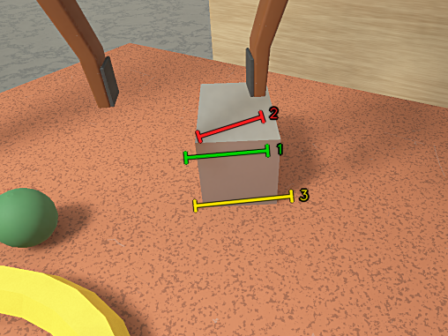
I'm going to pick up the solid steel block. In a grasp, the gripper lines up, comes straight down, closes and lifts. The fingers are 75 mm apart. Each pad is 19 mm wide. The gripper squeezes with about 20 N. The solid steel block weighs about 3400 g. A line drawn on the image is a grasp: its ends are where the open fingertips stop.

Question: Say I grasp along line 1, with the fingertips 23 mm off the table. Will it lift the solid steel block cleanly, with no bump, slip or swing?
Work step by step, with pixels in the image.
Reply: Open fingertips: (185, 157) and (267, 150)
Way in: a finger hits the solid steel block at (268, 105).
Answer: No.
